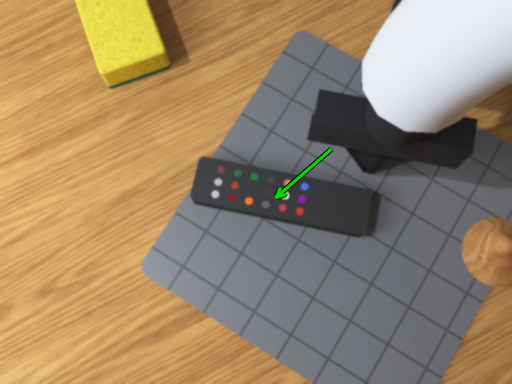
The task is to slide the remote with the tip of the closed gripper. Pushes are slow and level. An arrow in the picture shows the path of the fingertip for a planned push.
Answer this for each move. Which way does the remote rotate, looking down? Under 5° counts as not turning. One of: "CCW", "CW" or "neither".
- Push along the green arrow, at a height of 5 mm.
neither
